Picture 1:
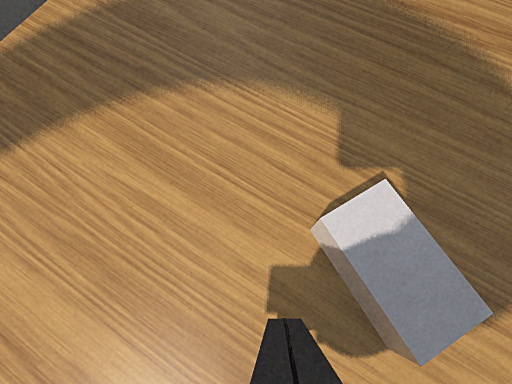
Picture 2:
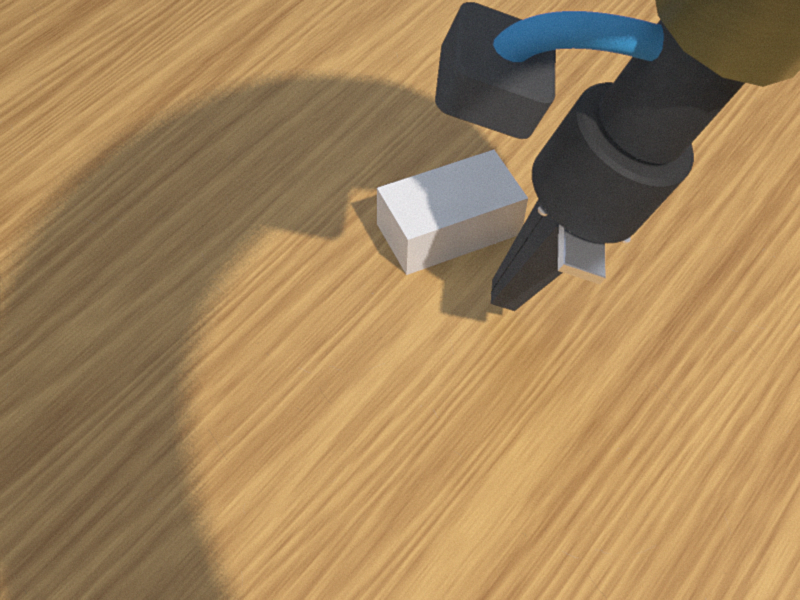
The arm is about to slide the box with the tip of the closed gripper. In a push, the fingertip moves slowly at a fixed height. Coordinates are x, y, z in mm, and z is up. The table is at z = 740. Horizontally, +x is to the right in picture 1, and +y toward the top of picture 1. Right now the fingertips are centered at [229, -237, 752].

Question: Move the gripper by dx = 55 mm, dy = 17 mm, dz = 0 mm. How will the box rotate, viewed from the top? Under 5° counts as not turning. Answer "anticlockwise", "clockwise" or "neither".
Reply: anticlockwise
